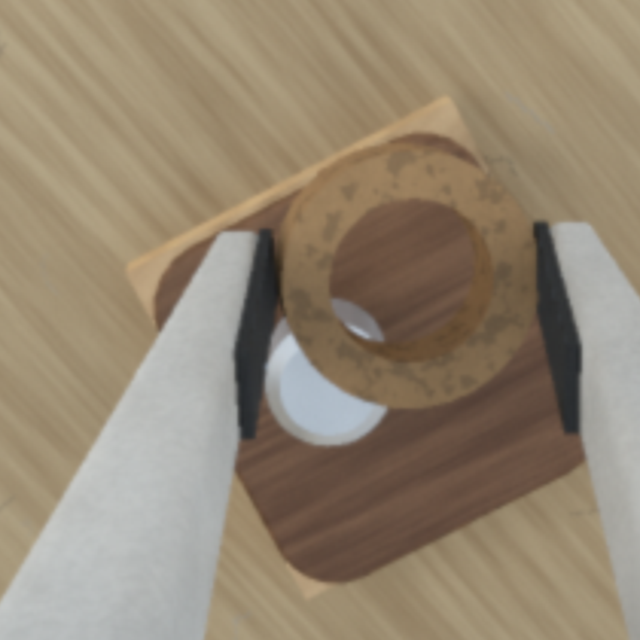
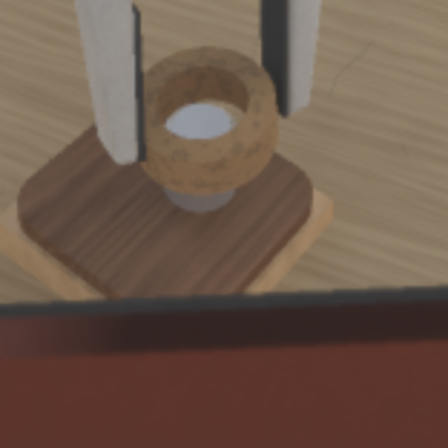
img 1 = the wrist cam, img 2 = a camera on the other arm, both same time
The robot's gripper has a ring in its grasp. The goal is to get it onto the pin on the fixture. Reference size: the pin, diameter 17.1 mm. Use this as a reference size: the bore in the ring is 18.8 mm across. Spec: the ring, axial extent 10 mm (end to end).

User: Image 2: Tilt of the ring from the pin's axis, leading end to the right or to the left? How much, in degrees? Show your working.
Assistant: Leading end at (206, 135)
10 mm back along its center line: (202, 101)
If it were straight, that would be at (207, 100)
The difference has a component of 5.3 px to the left
At about 4.99 px/mm, that's 5.3 / 4.99 = 1.1 mm
Its tail end leans asin(1.1 / 10) = 6° that way, so its leading end points to the right
Final answer: Right, 6°
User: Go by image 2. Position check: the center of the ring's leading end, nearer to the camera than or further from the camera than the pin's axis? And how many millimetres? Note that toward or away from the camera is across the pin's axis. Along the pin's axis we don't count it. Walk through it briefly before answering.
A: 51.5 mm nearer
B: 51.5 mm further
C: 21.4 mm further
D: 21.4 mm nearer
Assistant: Image 2: leading end at (206, 135), pin at (201, 125)
Image 1: leading end at (396, 265), pin at (328, 387)
Let g be the gap along the axis, d the offset away from image 2's camera, and s the offset to the right in image 2
s ≈ 1.1 mm
In image 2 it looks -2.0 mm out along the axis: 0.68 g + 0.73 d = -2.0
In image 1 it looks -14.1 mm out along the axis: 0.25 g + 0.87 d - 0.43 s = -14.1
Solving: g = 20.1 mm, d = -21.4 mm
Final answer: D
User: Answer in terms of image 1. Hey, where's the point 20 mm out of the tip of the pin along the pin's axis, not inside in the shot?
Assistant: (330, 429)
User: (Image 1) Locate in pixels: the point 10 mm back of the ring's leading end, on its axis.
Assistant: (411, 281)
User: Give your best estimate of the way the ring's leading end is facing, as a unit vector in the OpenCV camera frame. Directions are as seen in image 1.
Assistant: [-0.10, -0.12, 0.99]
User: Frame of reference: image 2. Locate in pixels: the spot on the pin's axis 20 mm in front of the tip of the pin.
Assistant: (204, 59)
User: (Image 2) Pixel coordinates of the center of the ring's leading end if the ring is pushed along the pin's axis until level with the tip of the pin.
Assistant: (204, 203)
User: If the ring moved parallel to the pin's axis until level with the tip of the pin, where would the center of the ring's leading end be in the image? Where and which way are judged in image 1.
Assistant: (388, 239)
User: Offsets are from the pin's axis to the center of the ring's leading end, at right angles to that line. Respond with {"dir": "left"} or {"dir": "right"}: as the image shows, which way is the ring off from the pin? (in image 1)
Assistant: {"dir": "right"}
